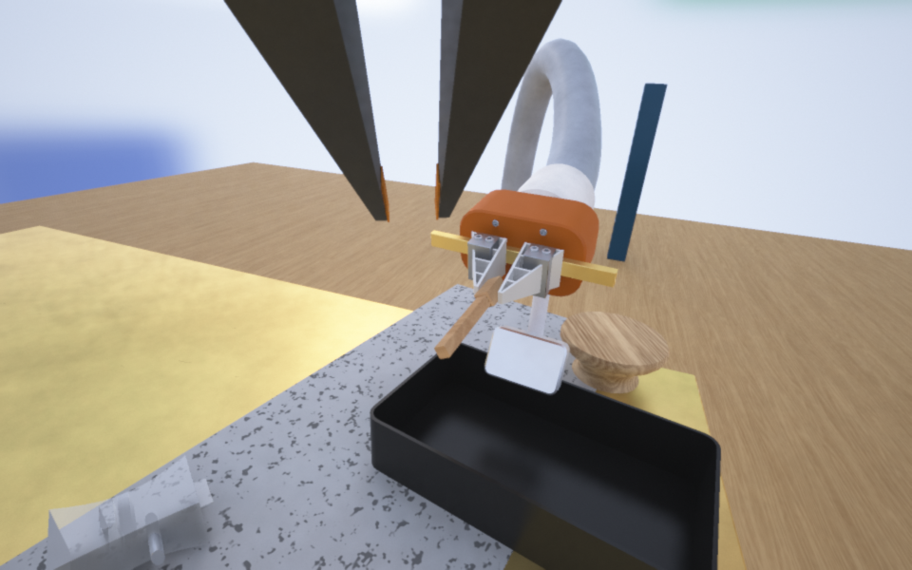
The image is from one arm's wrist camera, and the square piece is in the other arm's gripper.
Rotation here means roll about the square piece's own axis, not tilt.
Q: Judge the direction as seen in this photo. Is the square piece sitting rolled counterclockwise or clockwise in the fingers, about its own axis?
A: counterclockwise
